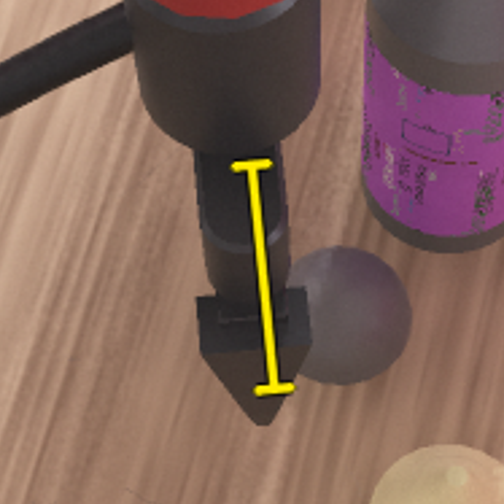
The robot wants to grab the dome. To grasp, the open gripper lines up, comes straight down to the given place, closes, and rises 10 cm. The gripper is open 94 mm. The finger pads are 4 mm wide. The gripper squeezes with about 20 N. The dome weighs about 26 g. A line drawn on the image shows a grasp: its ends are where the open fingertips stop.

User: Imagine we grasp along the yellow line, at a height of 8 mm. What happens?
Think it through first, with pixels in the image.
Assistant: Open fingertips: [251, 165] and [274, 388]
Way in: clear.
The fingers overlap it by 2 mm from their tips.
They only catch its edge, so the first finger pushes it aside.
Answer: A finger catches its edge, and pushes it aside.
